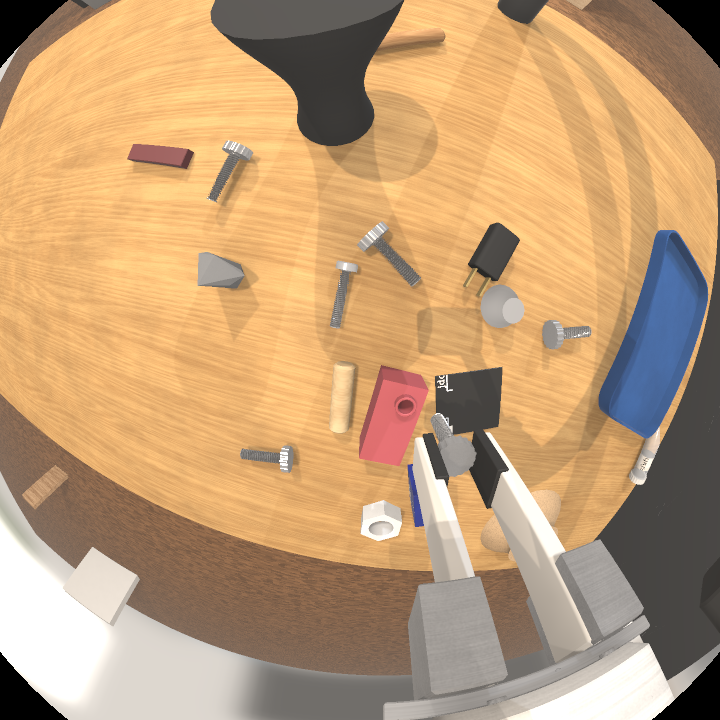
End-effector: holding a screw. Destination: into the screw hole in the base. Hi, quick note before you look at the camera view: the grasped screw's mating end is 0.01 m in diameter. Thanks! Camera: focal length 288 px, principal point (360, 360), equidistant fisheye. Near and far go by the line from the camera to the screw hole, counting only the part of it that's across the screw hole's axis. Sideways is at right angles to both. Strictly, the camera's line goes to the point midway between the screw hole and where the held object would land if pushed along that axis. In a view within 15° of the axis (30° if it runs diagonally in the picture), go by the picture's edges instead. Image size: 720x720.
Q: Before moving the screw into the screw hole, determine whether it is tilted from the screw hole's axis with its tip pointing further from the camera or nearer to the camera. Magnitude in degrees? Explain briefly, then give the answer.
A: If it were straight, the screw would be seen about 33° from end-on
It's seen about 33° from end-on
Its tail end leans 33 - 33 = 0°
Answer: 0°
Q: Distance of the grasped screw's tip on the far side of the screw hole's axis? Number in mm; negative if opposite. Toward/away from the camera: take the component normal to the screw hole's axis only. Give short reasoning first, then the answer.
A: Tip at (437, 419), screw hole at (405, 407)
Gap along the axis ≈ 8.1 mm
Pushed straight in, it lands at (434, 413)
Its miss has a component of 16.2 px further from the camera
Scale that way ≈ 1.25 px/mm
Offset = 16.2 / 1.25 = 13.0 mm
Answer: 13.0
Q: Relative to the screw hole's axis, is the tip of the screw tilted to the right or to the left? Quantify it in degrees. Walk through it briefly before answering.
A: Tip at (437, 419)
30 mm back along its center line: (448, 444)
If it were straight, that would be at (448, 444)
The difference has a component of 0.1 px to the left
At about 1.71 px/mm, that's 0.1 / 1.71 = 0.1 mm
Its tail end leans asin(0.1 / 30) = 0° that way
Answer: 0°
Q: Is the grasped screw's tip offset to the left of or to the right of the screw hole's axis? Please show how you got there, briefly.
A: Tip at (437, 419), screw hole at (405, 407)
Gap along the axis ≈ 8.1 mm
Pushed straight in, it lands at (434, 413)
Its miss has a component of 25.0 px to the right
Scale that way ≈ 1.45 px/mm
Offset = 25.0 / 1.45 = 17.2 mm
Answer: right
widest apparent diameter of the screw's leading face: 14 px
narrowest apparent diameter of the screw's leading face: 12 px
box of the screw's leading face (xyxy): [430, 413, 444, 425]
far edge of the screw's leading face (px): (439, 424)
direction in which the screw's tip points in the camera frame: [0.02, -0.30, 0.95]
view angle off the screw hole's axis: 28°
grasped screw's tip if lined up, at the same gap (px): (407, 413)
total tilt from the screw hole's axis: 0°
